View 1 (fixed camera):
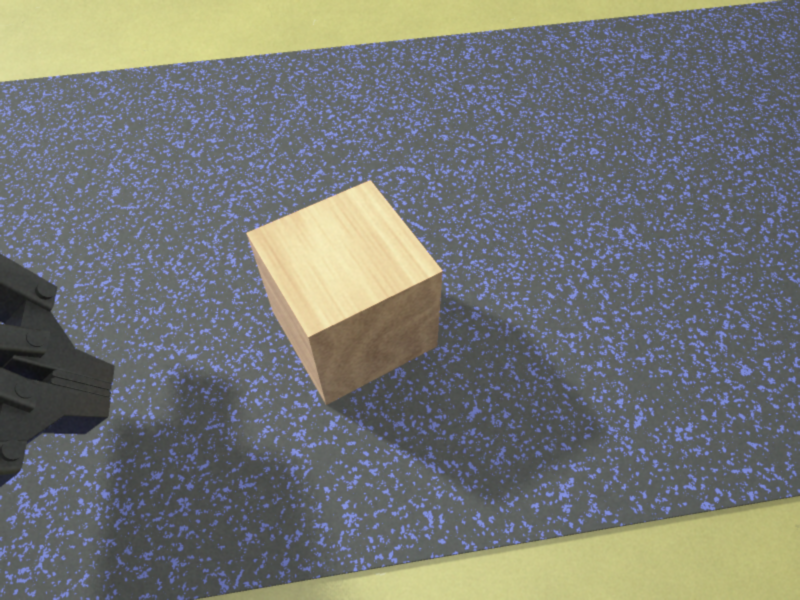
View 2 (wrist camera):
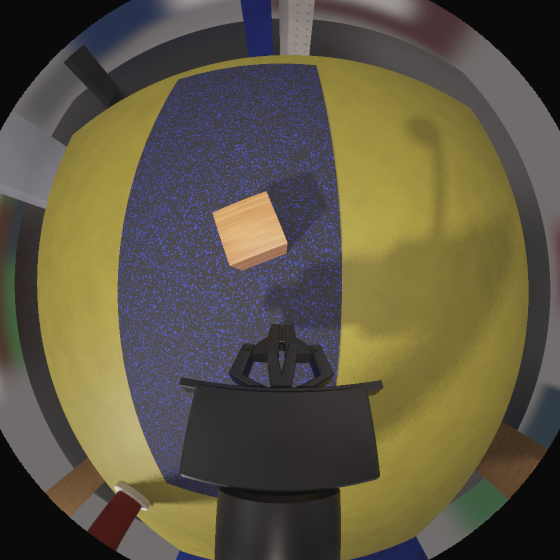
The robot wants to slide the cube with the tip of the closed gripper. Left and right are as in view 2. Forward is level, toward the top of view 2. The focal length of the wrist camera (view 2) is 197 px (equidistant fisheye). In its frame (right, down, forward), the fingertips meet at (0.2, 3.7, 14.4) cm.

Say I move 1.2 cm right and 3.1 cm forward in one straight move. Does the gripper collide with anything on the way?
No.

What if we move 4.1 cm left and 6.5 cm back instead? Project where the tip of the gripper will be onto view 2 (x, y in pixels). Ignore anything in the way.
(233, 400)

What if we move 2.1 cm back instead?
(282, 355)

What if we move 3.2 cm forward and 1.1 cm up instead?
(282, 286)

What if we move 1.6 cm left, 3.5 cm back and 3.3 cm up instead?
(256, 392)

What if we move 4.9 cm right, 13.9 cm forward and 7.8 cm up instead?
(366, 95)

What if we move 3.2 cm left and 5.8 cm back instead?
(242, 394)

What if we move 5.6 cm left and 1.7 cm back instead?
(211, 348)
